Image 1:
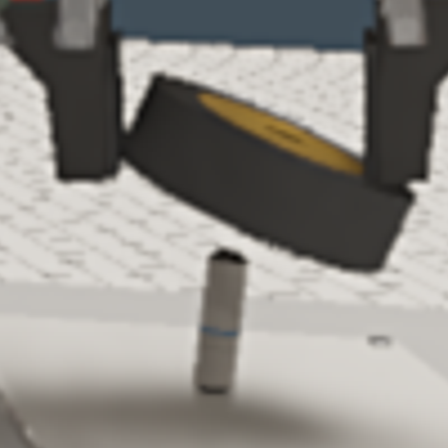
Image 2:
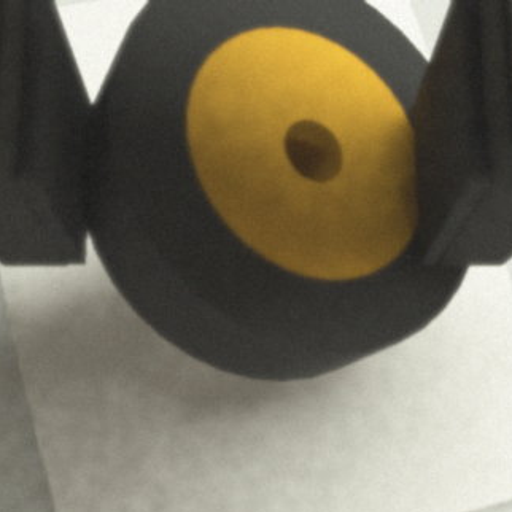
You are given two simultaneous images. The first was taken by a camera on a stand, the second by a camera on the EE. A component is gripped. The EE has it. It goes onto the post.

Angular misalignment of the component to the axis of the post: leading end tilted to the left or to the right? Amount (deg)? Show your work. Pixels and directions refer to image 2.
Leading end at [260, 202]
10 mm back along its center line: [291, 171]
If it were straight, that would be at [269, 170]
The difference has a component of 22.2 px to the right
At about 7.49 px/mm, that's 22.2 / 7.49 = 3.0 mm
Its upper end leans asin(3.0 / 10) = 17° that way, so its leading end points to the left
Final answer: left, 17°

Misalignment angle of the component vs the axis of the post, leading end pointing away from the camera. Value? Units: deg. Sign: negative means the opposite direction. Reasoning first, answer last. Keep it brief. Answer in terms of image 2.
Leading end at [260, 202]
10 mm back along its center line: [291, 171]
If it were straight, that would be at [269, 170]
The difference has a component of 5.7 px further from the camera
At about 6.8 px/mm, that's 5.7 / 6.8 = 0.8 mm
Its upper end leans asin(0.8 / 10) = 5° that way, so its leading end points nearer to the camera
Final answer: -5

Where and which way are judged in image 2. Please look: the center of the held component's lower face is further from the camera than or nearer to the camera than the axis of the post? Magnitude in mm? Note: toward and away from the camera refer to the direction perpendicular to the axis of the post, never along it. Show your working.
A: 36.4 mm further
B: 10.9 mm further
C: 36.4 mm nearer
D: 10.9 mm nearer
Image 2: leading end at [260, 202], post at [236, 158]
Image 1: leading end at [247, 212], post at [229, 249]
Let g be the gap along the axis, d the offset away from image 2's camera, and s the offset to the right in image 2
s ≈ 5.1 mm
In image 2 it looks -5.2 mm out along the axis: 0.48 g + 0.88 d - 0.04 s = -5.2
In image 1 it looks 7.2 mm out along the axis: 0.98 g + 0.18 d - 0.04 s = 7.2
Solving: g = 9.6 mm, d = -10.9 mm
Final answer: D
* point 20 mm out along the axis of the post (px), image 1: [241, 145]
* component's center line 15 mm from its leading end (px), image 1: [282, 139]
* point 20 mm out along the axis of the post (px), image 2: [250, 86]
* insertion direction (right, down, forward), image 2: [-0.12, 0.21, 0.97]
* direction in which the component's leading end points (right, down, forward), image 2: [-0.42, 0.21, 0.88]
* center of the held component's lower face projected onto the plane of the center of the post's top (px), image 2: [252, 229]
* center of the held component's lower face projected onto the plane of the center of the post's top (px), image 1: [241, 263]
